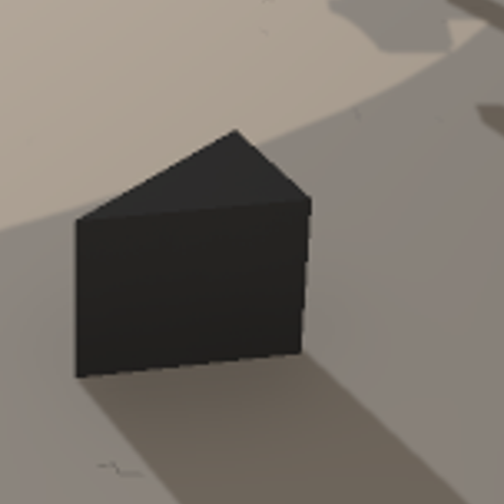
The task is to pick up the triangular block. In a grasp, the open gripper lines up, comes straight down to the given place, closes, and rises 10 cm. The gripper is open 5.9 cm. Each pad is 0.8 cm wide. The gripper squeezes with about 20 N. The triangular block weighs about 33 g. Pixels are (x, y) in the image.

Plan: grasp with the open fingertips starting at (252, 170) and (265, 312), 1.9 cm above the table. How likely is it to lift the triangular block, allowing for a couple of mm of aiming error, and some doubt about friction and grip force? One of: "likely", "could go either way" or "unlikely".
could go either way
